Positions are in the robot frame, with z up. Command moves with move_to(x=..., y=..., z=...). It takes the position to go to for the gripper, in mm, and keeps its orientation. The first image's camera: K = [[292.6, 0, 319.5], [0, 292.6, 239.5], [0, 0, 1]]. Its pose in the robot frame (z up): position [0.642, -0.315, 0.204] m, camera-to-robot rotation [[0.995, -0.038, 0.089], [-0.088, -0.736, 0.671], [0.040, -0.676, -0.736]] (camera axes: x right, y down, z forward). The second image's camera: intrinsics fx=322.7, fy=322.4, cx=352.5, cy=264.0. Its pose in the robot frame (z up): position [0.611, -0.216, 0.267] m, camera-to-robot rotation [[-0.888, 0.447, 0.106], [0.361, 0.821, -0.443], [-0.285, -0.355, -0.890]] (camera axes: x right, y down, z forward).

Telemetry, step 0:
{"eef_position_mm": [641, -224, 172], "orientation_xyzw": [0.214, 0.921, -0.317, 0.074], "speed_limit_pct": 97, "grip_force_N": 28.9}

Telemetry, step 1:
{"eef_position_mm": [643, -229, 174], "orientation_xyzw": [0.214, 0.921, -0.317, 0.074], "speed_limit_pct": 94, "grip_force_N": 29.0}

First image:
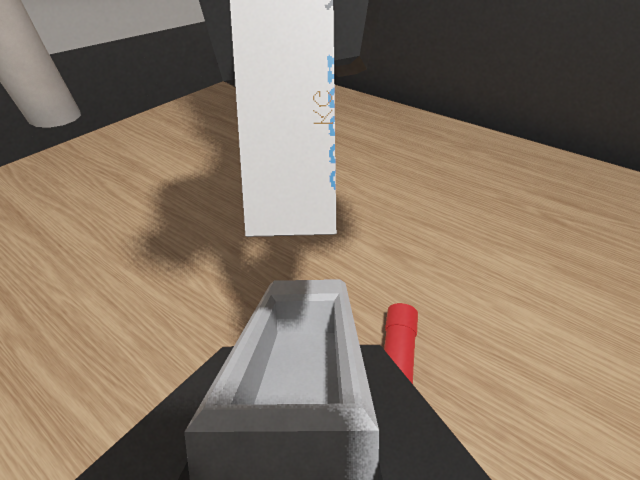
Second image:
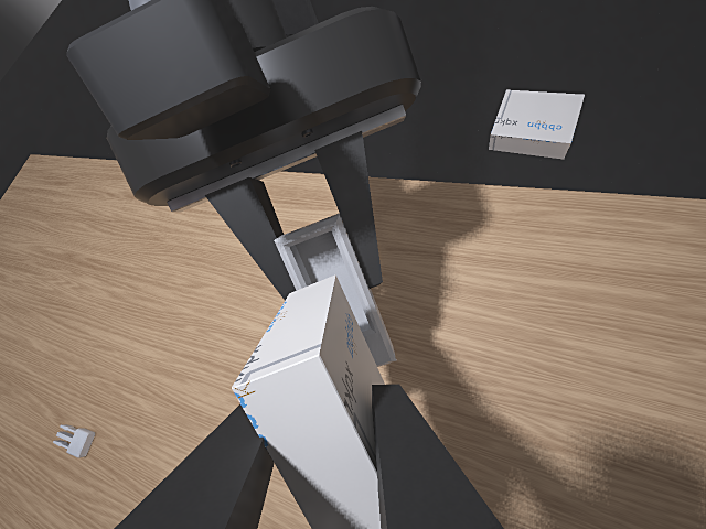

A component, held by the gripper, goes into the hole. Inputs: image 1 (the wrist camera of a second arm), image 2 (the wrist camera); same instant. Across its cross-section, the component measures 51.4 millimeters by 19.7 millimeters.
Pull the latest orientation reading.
[0.214, 0.921, -0.317, 0.074]

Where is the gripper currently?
[643, -229, 174]

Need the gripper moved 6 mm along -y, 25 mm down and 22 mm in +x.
move_to(x=665, y=-235, z=149)

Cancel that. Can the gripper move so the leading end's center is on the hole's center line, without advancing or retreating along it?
move_to(x=642, y=-239, z=182)

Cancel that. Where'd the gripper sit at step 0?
[641, -224, 172]
